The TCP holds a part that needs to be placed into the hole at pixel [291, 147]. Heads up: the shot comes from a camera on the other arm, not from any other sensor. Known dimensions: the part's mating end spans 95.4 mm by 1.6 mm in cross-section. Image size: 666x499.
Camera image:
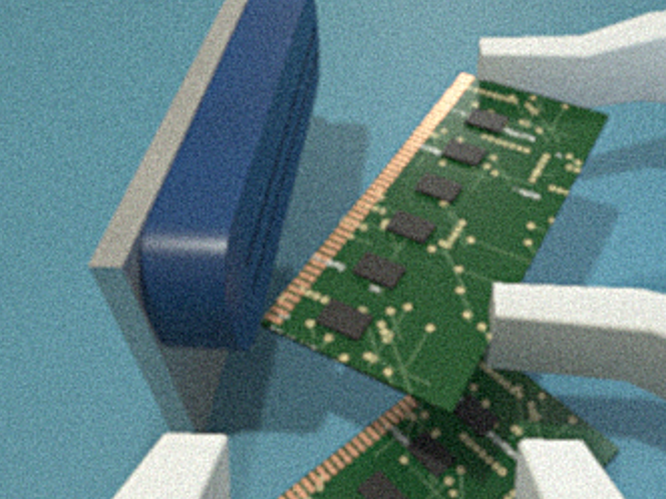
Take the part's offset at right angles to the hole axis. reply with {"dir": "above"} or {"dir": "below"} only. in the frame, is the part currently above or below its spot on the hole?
{"dir": "below"}

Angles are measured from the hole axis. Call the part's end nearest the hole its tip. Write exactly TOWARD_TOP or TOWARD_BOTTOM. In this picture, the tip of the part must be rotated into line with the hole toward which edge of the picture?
TOWARD_BOTTOM

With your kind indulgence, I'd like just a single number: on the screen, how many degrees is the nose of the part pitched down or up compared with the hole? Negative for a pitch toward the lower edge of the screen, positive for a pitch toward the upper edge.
+16.2°

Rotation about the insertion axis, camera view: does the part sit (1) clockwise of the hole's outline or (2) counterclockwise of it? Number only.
2

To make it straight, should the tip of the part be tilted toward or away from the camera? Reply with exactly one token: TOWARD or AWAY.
TOWARD

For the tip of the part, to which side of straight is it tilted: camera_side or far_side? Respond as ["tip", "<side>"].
["tip", "far_side"]

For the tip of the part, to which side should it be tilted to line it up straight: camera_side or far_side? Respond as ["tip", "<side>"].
["tip", "camera_side"]

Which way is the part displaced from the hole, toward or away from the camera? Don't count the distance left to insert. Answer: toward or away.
toward

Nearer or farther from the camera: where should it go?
farther
